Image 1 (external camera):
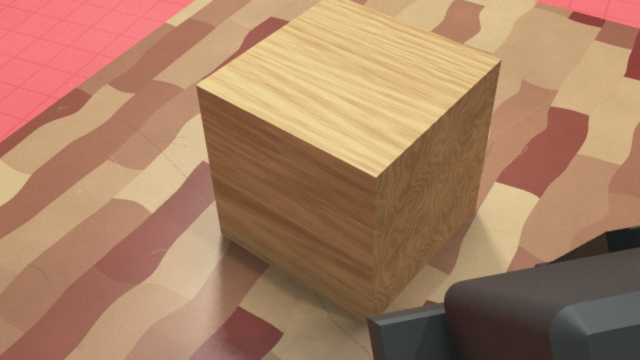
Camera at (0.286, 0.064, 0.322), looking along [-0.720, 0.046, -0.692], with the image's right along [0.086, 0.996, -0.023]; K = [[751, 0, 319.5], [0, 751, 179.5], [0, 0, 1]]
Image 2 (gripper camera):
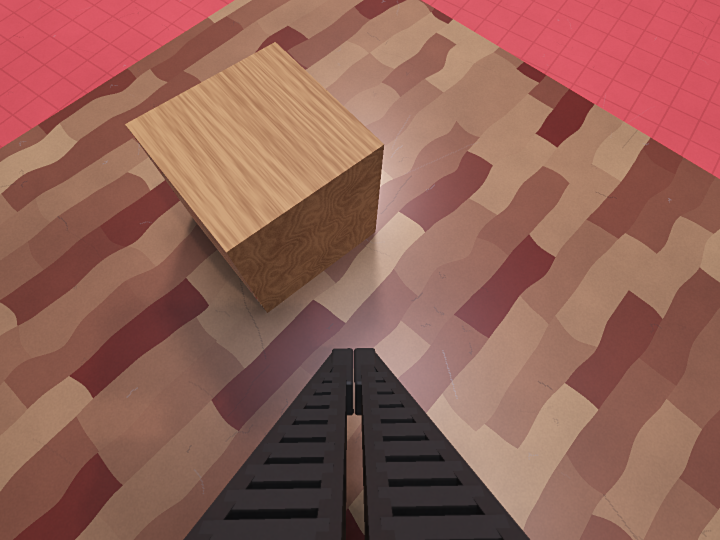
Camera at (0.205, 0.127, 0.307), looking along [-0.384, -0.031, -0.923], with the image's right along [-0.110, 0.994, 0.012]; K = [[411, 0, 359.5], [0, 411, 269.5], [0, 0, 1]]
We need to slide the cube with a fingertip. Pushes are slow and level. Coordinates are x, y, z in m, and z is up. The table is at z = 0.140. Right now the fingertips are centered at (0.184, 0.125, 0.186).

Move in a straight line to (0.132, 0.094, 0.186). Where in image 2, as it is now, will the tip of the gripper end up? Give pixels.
(280, 199)

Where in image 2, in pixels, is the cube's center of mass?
(271, 187)

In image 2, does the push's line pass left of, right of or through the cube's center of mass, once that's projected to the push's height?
Through it

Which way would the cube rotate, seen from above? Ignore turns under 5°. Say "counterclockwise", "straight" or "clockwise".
straight
